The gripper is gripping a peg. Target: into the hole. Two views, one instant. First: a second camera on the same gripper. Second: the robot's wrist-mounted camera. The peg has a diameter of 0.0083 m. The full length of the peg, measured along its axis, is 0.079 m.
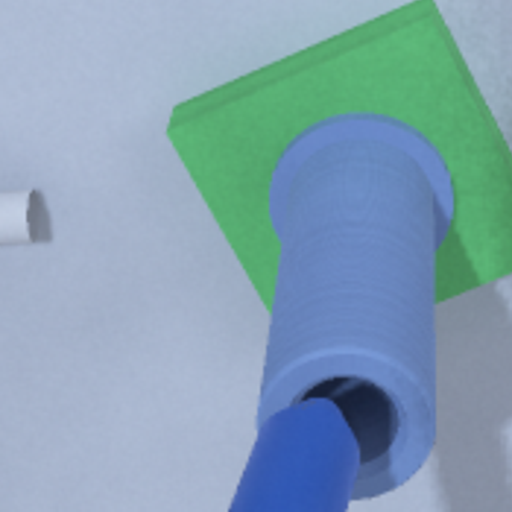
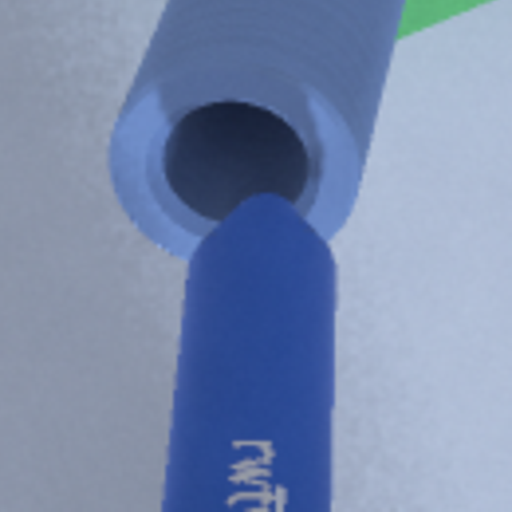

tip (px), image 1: (320, 416)
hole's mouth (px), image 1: (346, 428)
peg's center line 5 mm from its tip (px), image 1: (307, 453)
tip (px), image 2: (265, 217)
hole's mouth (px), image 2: (233, 171)
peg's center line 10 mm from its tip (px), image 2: (258, 336)
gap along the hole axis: 1.5 mm
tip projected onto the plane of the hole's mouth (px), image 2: (270, 202)
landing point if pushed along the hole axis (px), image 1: (321, 405)
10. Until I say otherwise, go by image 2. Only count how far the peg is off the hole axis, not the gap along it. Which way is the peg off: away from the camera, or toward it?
away
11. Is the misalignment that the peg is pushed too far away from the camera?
Yes
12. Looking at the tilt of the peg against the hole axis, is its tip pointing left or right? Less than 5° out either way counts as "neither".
left
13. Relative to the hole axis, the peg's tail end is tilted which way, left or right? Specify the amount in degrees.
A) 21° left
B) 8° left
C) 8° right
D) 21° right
C
